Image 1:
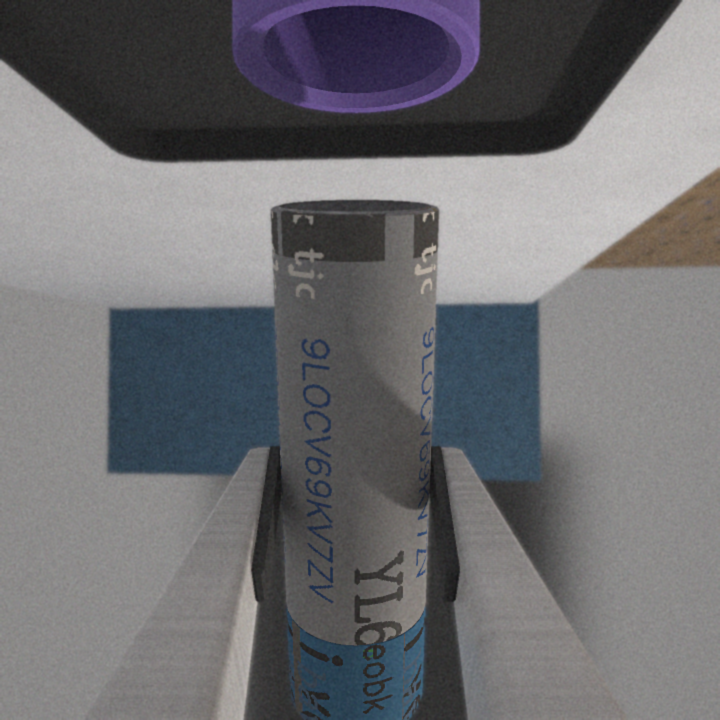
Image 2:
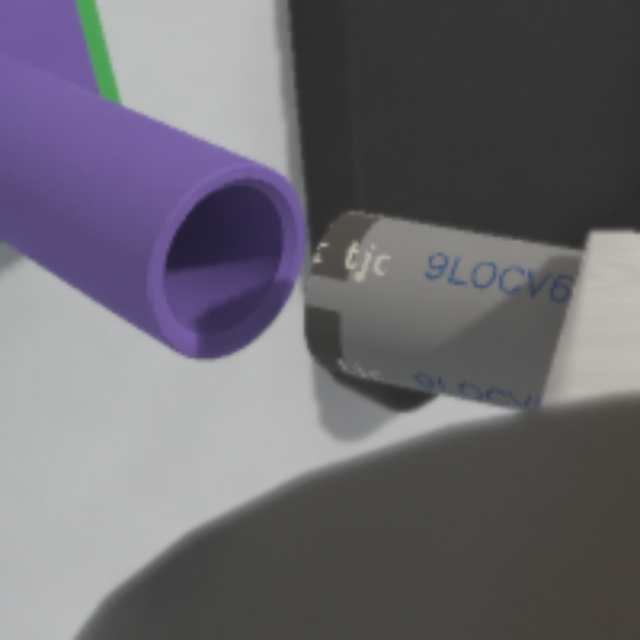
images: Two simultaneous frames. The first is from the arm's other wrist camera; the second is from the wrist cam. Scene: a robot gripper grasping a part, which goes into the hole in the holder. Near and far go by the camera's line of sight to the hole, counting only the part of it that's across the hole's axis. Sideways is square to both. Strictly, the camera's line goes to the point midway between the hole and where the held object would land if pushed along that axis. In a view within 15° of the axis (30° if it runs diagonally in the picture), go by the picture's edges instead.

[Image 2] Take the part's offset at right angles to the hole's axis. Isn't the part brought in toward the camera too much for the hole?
No
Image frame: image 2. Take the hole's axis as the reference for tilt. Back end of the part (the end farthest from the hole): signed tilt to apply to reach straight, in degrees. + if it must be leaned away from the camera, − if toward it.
-15°
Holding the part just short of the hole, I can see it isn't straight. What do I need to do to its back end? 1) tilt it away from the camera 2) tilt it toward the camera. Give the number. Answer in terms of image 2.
2
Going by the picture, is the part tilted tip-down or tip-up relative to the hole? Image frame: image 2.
tip-down
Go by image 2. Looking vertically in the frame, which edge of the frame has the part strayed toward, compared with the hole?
The top edge
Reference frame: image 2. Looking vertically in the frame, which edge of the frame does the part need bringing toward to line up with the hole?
The bottom edge
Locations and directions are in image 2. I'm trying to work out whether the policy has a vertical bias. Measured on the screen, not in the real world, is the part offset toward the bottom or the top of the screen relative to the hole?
Top
